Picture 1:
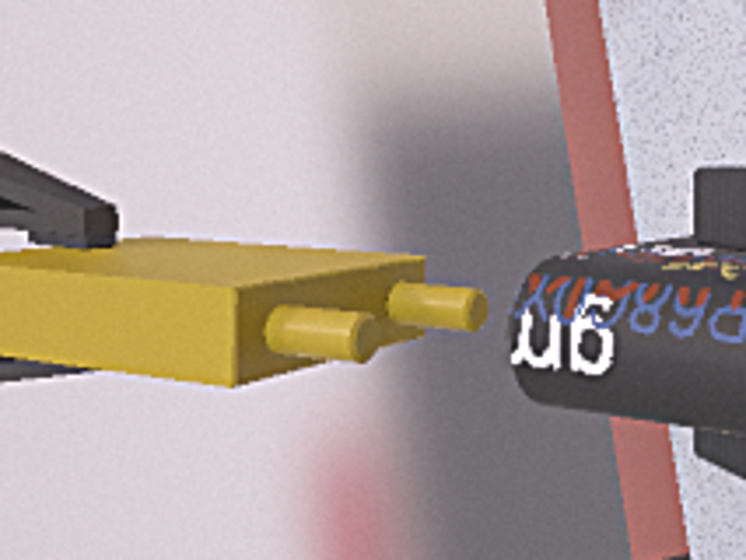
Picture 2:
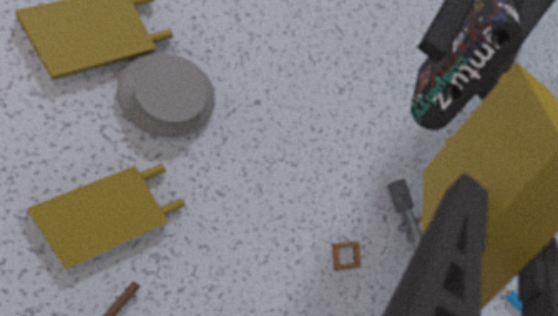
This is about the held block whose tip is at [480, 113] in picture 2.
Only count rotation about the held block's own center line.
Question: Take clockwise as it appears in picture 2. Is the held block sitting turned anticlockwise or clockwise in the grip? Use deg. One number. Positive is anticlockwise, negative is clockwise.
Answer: 0.0

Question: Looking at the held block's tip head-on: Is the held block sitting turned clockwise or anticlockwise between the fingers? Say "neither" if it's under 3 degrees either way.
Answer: neither

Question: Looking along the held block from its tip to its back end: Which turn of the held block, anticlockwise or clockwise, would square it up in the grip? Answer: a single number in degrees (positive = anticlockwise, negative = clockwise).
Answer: 0.0
